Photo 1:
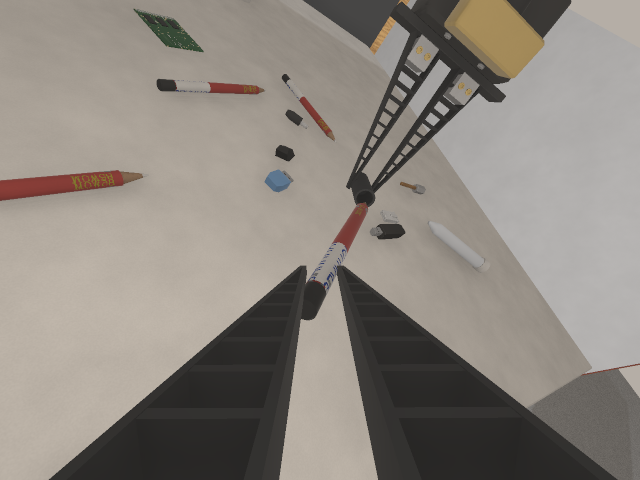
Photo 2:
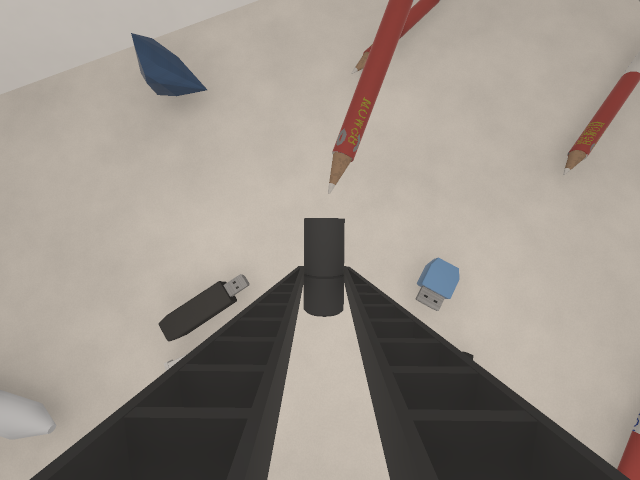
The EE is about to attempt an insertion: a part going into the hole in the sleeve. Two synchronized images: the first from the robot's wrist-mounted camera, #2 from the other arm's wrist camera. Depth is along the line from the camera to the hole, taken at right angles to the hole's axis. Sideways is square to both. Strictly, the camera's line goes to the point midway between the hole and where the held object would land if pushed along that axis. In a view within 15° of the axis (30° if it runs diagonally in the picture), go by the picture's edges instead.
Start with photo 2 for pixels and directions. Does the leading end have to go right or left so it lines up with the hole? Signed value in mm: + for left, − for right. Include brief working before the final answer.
Leading end at (328, 193), hole at (324, 218)
Gap along the axis ≈ 11.1 mm
Pushed straight in, it lands at (328, 218)
Its miss has a component of 4.3 px right
Scale that way ≈ 2.24 px/mm
Offset = 4.3 / 2.24 = 1.9 mm
=> 1.9
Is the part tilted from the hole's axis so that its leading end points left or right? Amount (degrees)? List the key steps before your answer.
Leading end at (328, 193)
50 mm back along its center line: (369, 86)
If it were straight, that would be at (329, 76)
The difference has a component of 39.7 px right
At about 2.31 px/mm, that's 39.7 / 2.31 = 17.2 mm
Its back end leans asin(17.2 / 50) = 20° that way, so its leading end points left
=> Left, 20°
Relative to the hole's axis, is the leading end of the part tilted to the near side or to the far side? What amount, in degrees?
Near side, 3°
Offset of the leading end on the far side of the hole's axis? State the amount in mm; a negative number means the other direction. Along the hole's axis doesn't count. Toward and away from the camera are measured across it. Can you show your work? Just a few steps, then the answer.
Photo 2: leading end at (328, 193), hole at (324, 218)
Photo 1: leading end at (365, 202), hole at (364, 198)
Let g be the gap along the axis, d the offset away from photo 2's camera, and s the offset to the right in photo 2
s ≈ 1.9 mm
In photo 2 it looks 11.1 mm out along the axis: 1.0 g - 0.02 d = 11.1
In photo 1 it looks -0.6 mm across the axis (right is positive): -0.81 d - 0.59 s = -0.6
Solving: g = 11.1 mm, d = -0.6 mm
=> -0.6
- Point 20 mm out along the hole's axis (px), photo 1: (368, 209)
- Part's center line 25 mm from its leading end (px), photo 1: (359, 212)
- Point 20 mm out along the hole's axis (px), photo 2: (324, 173)
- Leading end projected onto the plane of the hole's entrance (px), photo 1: (363, 197)
